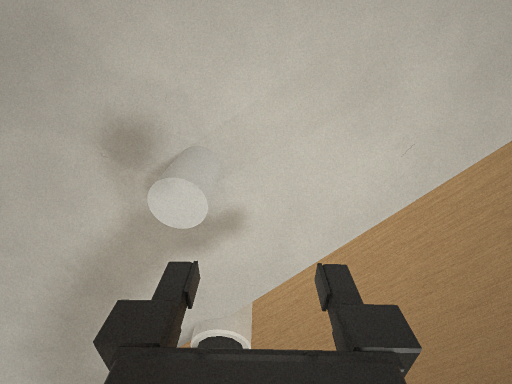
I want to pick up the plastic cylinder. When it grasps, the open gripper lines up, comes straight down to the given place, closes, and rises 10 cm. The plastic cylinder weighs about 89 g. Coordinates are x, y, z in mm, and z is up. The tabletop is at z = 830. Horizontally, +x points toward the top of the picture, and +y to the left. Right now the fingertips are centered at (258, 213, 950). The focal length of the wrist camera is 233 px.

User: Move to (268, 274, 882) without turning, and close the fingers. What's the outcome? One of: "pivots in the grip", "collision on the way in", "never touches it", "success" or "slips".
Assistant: success

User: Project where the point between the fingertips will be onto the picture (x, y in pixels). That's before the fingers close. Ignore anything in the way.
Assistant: (178, 191)

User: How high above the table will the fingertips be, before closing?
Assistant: 52 mm
